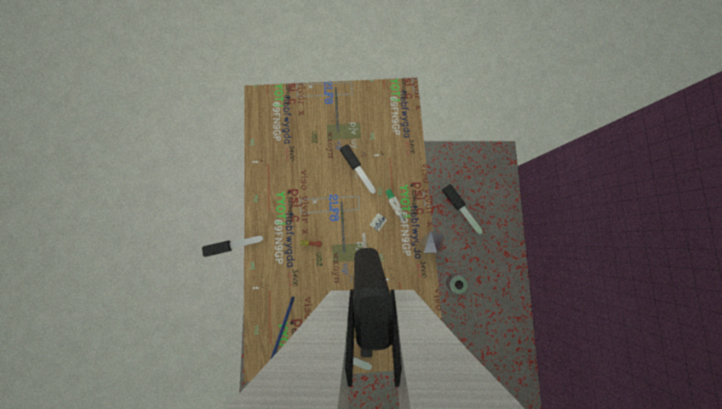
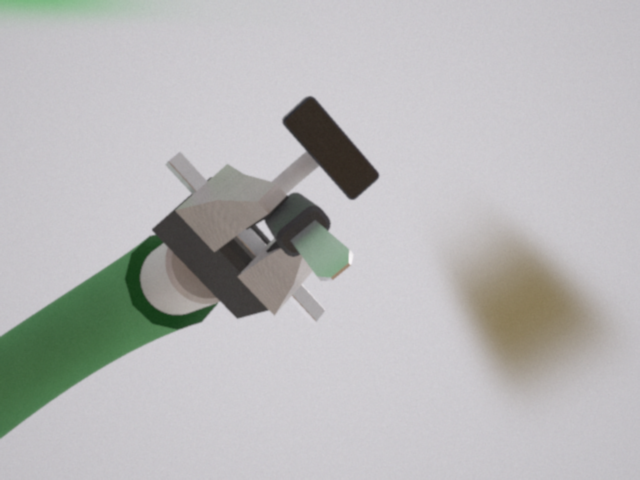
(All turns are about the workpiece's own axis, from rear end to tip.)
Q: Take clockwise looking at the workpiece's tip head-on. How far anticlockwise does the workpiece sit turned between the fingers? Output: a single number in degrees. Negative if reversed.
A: -2.3
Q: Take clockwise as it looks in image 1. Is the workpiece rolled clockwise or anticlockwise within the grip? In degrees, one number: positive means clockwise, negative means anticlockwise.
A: -2.3
